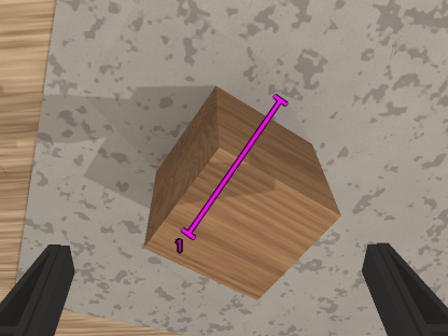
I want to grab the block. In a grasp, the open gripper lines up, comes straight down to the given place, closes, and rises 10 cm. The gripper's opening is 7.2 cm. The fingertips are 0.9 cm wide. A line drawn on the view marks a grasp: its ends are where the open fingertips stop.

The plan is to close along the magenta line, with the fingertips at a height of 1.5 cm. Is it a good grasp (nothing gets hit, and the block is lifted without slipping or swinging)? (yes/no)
yes
